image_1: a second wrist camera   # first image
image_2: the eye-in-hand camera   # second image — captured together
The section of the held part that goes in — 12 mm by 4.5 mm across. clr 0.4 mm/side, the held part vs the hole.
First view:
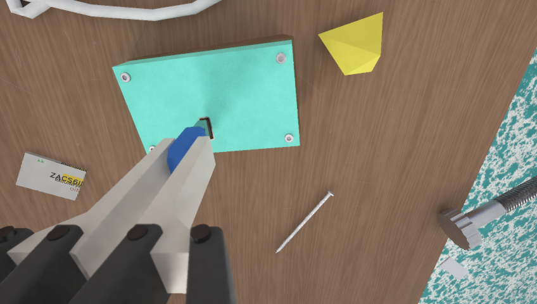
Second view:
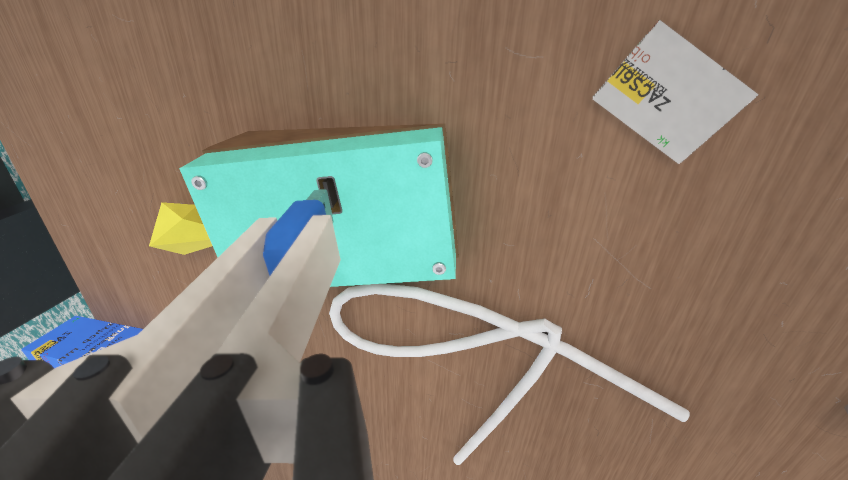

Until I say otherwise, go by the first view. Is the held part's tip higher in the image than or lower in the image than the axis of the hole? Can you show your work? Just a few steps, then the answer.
Tip at (204, 130), hole at (206, 128)
Gap along the axis ≈ 5.5 mm
Pushed straight in, it lands at (207, 126)
Its miss has a component of 2.4 px toward the top of the picture
Scale that way ≈ 1.71 px/mm
Offset = 2.4 / 1.71 = 1.4 mm
Answer: higher
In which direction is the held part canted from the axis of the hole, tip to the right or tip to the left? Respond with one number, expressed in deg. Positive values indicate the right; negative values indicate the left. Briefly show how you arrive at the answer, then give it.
Tip at (204, 130)
10 mm back along its center line: (198, 139)
If it were straight, that would be at (198, 139)
The difference has a component of 0.1 px to the right
At about 2.0 px/mm, that's 0.1 / 2.0 = 0.0 mm
Its back end leans asin(0.0 / 10) = 0° that way
Answer: 0
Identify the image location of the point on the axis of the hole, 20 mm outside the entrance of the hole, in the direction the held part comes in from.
(194, 146)
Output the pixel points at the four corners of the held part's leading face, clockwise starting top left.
(197, 120), (206, 119), (210, 140), (202, 141)
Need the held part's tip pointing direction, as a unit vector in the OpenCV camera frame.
[0.07, -0.48, 0.87]
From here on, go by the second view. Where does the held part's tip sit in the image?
(324, 206)
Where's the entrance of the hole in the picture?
(329, 195)
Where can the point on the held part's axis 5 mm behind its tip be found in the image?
(319, 212)
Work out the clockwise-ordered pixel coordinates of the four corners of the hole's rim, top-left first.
(317, 179), (332, 177), (341, 212), (326, 213)
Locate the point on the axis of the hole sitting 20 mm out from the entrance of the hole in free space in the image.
(311, 222)
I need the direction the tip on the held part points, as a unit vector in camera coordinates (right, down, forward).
[0.08, -0.49, 0.87]
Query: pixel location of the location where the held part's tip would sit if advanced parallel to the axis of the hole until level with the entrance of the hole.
(328, 199)
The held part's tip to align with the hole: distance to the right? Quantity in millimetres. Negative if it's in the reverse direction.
0.5
